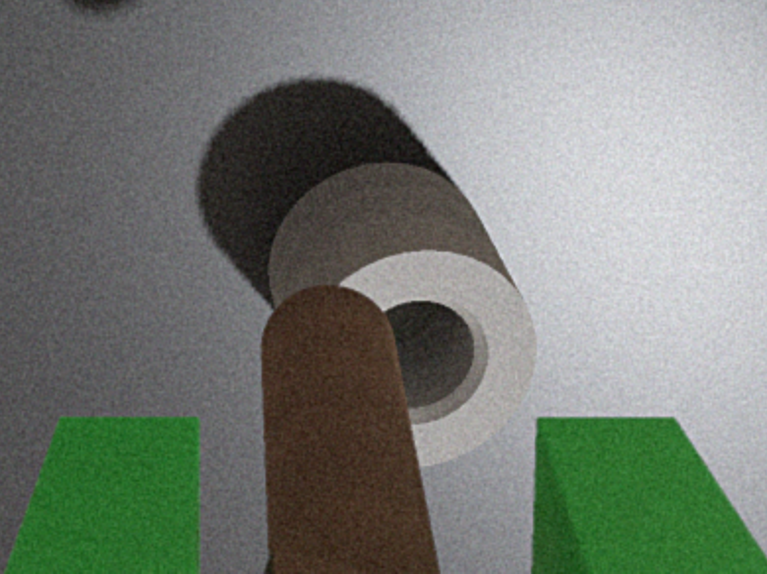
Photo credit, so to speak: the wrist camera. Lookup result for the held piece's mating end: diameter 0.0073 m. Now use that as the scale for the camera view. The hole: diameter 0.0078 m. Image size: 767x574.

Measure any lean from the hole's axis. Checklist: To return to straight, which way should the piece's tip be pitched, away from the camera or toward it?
The tip should be pitched 7.7° toward the camera.
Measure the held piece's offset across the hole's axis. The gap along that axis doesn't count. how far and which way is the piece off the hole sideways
4.6 mm left
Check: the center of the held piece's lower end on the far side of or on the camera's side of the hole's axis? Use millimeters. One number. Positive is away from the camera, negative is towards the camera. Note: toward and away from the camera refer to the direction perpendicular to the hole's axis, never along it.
-11.6
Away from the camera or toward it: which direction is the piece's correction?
Away from the camera.
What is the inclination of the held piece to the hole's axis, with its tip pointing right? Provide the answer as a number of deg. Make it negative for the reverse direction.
4.8
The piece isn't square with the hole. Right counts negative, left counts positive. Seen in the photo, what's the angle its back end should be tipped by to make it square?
-4.8°
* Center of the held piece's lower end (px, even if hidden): (327,344)
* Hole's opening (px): (417,361)
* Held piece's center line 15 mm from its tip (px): (344,489)
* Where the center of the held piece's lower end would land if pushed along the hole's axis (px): (291,234)
